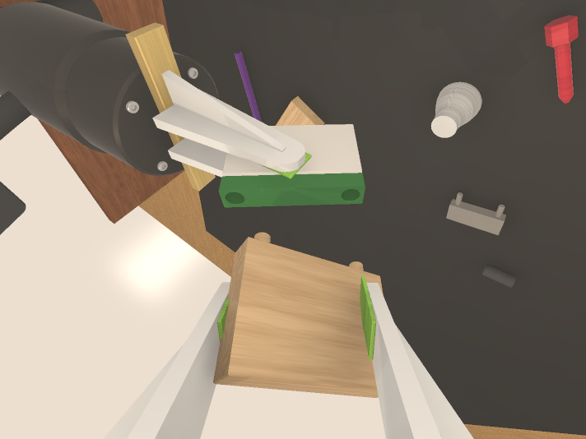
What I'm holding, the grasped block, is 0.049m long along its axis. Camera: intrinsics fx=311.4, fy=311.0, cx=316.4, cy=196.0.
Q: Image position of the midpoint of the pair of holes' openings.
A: [293, 197]
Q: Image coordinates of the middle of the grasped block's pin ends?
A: [312, 250]
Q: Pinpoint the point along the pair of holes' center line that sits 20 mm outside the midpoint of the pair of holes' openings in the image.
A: [292, 240]
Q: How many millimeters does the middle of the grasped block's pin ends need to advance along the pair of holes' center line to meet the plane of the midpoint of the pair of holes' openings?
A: 11.9 mm
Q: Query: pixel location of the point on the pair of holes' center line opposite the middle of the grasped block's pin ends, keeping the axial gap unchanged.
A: [292, 221]
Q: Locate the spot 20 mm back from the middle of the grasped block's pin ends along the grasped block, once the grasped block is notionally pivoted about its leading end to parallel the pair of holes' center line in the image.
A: [314, 297]
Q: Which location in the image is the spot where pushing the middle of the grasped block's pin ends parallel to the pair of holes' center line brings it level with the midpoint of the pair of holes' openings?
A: [311, 227]
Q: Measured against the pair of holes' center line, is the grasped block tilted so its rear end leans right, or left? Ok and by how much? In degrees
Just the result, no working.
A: Left, 1°
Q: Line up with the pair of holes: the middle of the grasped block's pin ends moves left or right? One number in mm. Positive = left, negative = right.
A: 7.4
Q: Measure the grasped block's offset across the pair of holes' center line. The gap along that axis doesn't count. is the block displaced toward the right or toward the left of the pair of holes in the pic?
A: toward the right
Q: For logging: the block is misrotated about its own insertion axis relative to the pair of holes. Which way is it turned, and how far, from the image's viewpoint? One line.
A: clockwise 32 degrees
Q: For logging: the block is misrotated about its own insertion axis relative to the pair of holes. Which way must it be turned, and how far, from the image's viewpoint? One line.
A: counterclockwise 32 degrees
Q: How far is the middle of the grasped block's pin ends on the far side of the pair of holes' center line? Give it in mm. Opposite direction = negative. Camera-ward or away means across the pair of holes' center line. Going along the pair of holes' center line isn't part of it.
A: 20.5
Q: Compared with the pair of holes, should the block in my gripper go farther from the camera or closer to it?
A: It should go closer to the camera.
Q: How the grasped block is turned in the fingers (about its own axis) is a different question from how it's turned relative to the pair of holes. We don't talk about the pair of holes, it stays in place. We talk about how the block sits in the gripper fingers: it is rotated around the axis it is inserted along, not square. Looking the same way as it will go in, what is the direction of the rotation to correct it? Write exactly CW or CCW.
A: CCW
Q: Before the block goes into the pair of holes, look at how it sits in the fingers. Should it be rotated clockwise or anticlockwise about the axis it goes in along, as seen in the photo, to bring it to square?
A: It should be rotated anticlockwise.
